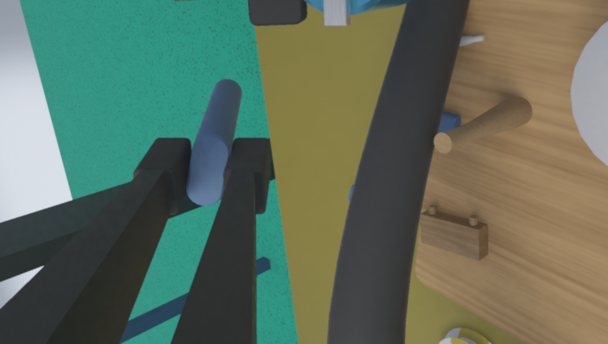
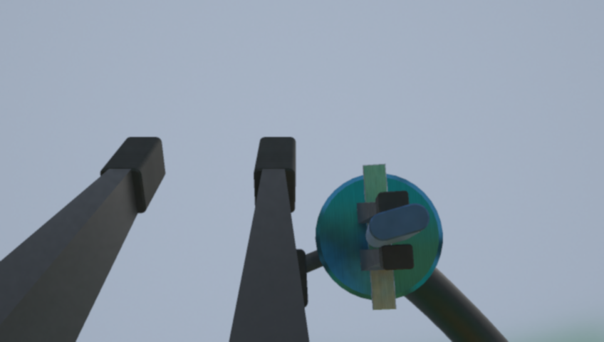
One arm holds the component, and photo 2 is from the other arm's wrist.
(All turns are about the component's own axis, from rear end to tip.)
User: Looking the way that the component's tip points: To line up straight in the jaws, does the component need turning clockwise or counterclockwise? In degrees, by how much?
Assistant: 13° counterclockwise
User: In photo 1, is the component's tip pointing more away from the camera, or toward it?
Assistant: Away
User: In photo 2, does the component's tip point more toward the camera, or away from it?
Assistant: Toward
